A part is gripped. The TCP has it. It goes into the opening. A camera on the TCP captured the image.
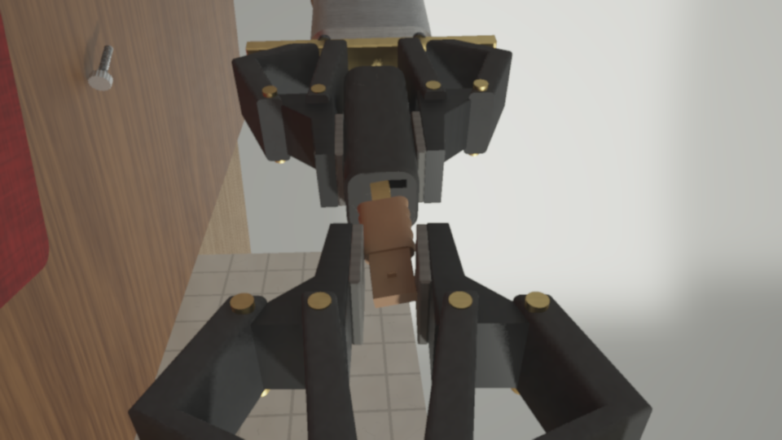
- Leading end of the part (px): [379, 184]
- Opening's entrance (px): [396, 183]
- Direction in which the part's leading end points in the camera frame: [-0.11, -0.76, 0.64]
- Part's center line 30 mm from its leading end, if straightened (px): [385, 268]
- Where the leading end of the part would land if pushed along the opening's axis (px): [379, 176]
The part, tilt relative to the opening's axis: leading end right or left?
Left
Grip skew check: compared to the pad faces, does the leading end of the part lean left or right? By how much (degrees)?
Left, 6°
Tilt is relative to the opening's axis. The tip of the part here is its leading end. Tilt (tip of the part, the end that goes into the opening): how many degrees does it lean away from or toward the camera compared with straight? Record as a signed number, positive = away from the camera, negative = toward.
-7°
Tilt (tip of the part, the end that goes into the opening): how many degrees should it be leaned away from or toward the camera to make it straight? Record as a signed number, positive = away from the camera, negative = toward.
7°
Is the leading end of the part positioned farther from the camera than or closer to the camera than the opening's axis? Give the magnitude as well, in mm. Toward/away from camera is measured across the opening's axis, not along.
Closer, 3.0 mm
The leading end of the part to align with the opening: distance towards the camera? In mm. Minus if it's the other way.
-3.0
